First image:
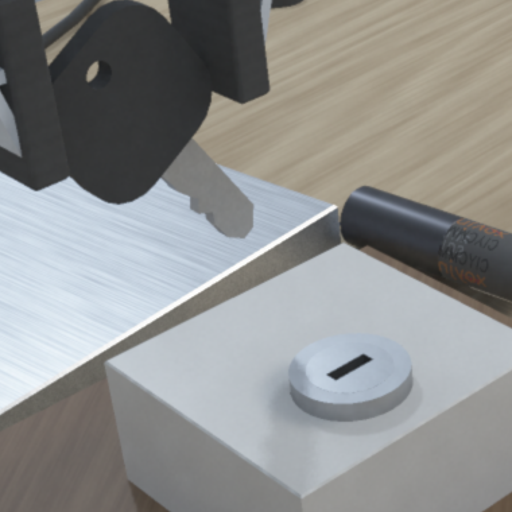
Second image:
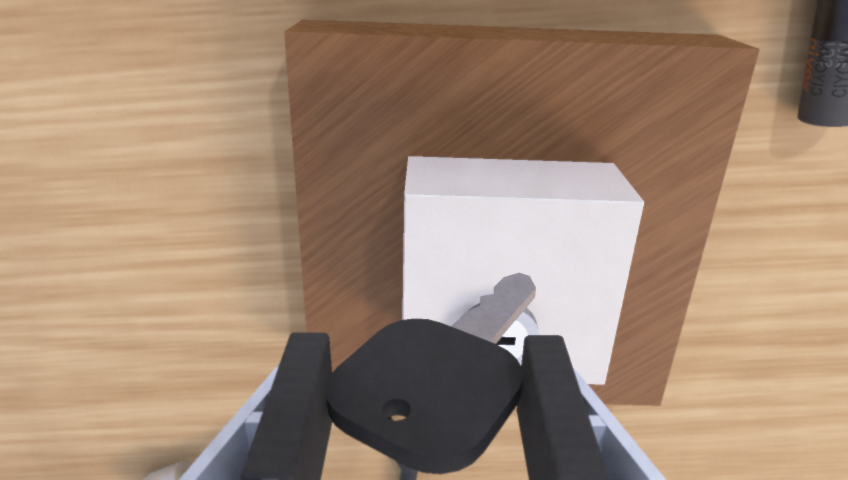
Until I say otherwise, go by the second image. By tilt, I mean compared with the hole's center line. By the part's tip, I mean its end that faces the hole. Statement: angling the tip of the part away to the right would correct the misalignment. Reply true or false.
false

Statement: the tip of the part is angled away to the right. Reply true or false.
true

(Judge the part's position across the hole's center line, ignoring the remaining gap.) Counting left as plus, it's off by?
-8 mm

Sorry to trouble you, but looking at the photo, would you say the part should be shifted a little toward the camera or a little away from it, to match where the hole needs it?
away
